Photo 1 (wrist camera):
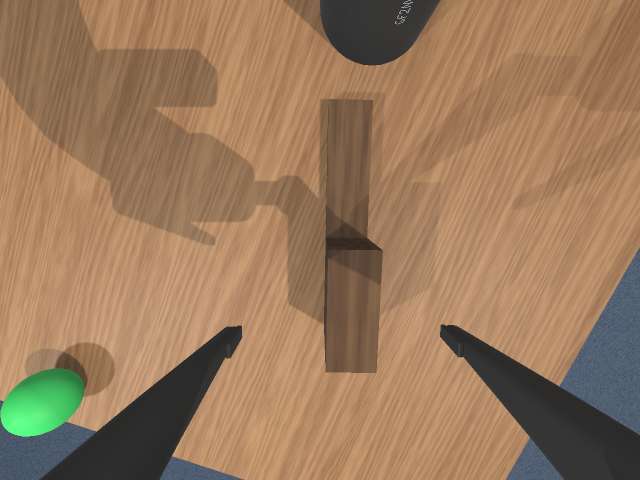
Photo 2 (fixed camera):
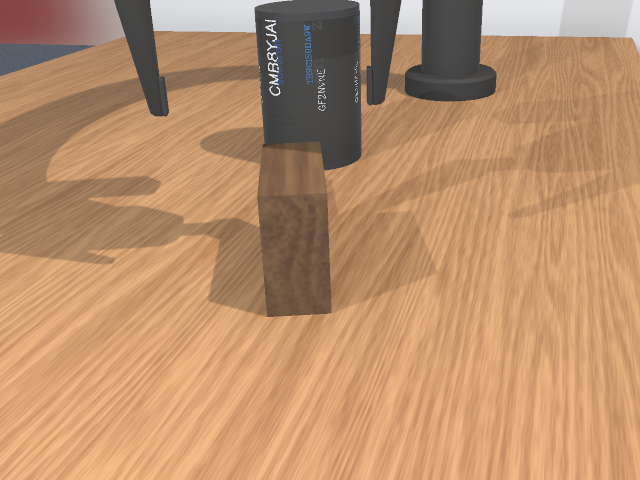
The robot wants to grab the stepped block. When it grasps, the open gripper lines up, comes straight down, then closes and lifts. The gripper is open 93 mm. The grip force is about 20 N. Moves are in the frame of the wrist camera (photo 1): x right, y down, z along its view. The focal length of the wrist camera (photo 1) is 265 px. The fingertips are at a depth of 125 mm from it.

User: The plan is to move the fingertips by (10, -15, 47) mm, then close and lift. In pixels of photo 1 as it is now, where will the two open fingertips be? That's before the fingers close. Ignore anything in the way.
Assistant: (279, 283) and (422, 282)

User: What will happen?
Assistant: It's held firmly, and lifts cleanly.

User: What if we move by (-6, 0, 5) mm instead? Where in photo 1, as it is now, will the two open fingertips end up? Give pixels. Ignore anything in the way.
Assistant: (232, 328) and (423, 327)

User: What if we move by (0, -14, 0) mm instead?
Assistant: (242, 301) and (439, 300)

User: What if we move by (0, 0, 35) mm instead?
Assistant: (259, 311) and (413, 310)

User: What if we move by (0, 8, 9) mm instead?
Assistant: (247, 340) and (431, 339)

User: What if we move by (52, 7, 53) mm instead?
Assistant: (343, 314) and (481, 313)

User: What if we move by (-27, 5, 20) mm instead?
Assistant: (203, 327) and (373, 326)

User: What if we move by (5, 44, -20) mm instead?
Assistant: (240, 461) and (475, 459)
